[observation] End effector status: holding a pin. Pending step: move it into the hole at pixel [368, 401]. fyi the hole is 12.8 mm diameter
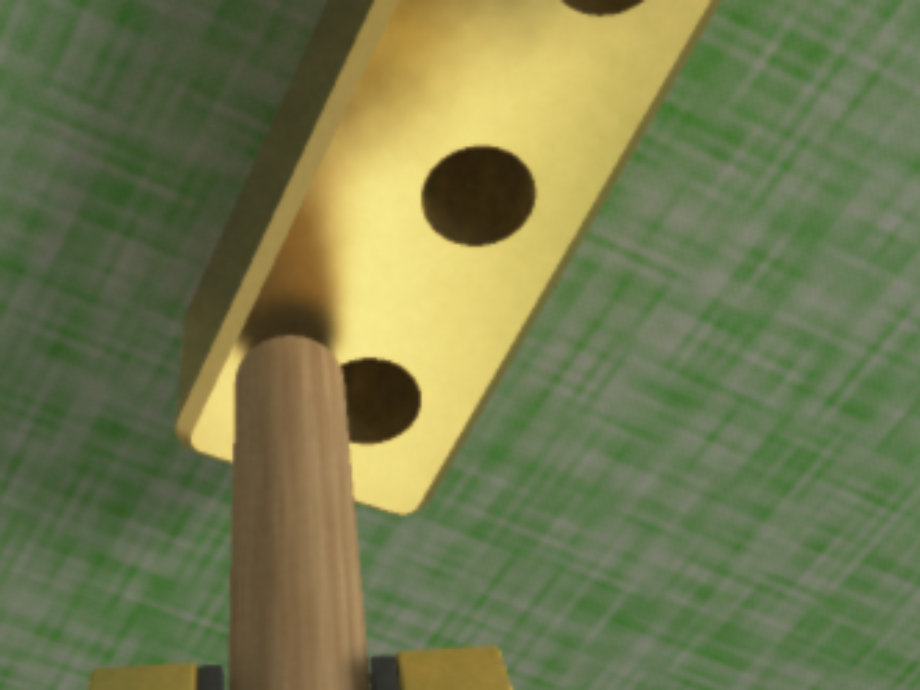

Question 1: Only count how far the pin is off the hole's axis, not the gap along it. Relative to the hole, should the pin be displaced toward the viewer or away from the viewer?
Away from the viewer

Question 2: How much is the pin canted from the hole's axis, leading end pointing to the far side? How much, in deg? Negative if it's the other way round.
3

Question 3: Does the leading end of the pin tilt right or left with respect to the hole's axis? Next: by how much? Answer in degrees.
left, 1 deg

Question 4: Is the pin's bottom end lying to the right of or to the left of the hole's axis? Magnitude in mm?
left, 9.1 mm

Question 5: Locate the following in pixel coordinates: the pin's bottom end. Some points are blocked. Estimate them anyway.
[289, 378]

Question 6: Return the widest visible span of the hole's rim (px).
107 px

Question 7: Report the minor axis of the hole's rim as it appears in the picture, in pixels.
86 px

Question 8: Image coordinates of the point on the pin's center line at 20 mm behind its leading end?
[292, 480]

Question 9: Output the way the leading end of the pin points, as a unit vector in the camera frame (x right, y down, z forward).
[-0.05, -0.47, 0.88]

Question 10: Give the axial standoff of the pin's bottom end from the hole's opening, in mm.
3.8 mm

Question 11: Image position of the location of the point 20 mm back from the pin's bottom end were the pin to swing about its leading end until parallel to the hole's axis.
[290, 489]

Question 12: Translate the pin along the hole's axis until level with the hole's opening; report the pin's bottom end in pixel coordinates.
[289, 359]

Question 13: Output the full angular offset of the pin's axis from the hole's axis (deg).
3 deg
